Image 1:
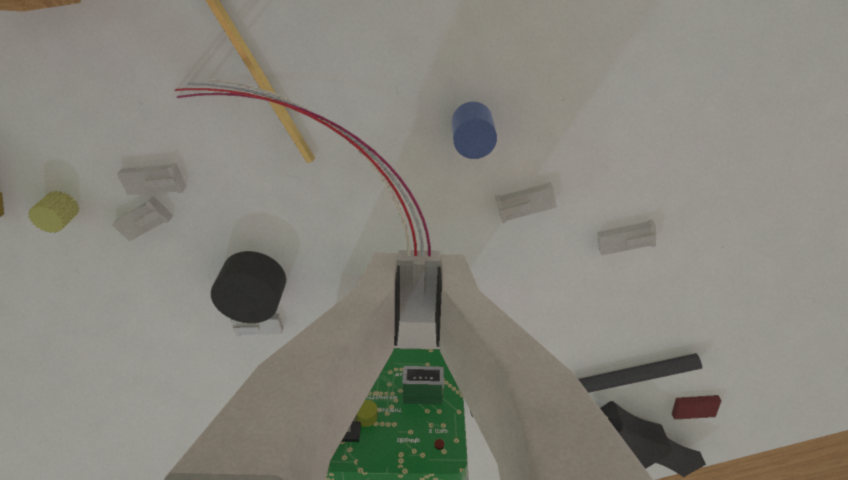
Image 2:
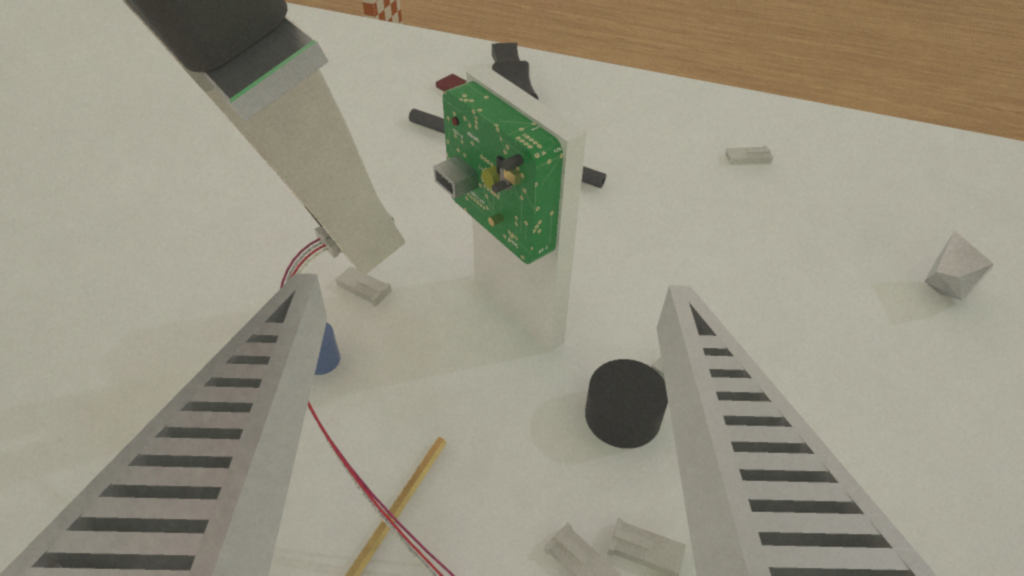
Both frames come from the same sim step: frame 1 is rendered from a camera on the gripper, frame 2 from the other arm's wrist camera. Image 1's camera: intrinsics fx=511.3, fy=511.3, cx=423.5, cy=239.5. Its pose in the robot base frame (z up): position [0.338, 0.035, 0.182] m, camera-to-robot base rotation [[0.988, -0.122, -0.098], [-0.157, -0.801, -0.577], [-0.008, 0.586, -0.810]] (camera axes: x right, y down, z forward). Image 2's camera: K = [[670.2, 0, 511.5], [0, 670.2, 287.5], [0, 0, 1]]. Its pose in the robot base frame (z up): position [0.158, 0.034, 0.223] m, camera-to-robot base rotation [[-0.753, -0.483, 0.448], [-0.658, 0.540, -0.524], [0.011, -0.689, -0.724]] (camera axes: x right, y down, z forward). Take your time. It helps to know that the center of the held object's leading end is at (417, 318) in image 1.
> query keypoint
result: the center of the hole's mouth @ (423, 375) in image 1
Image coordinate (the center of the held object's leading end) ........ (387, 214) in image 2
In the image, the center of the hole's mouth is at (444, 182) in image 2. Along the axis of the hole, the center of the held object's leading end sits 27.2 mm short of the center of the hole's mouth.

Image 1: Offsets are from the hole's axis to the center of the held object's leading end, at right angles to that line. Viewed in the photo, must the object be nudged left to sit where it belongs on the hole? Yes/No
No
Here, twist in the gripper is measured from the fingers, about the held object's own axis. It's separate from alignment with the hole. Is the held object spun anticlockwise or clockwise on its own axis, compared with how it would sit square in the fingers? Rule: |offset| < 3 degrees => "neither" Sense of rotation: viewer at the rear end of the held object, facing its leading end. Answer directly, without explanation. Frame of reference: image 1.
neither
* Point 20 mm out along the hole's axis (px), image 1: (424, 335)
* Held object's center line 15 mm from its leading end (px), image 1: (418, 282)
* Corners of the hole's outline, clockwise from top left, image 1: (406, 368), (439, 369), (440, 381), (406, 380)
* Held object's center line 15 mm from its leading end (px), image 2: (350, 231)
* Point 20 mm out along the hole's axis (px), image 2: (399, 202)
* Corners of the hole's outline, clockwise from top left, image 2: (435, 169), (452, 184), (453, 195), (436, 180)
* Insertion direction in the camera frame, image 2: [0.78, -0.44, 0.43]
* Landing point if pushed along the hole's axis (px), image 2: (448, 186)
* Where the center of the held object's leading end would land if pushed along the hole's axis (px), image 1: (416, 373)
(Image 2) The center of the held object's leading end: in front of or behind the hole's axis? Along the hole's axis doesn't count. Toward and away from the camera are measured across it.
In front
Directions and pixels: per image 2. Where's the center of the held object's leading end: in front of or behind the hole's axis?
In front
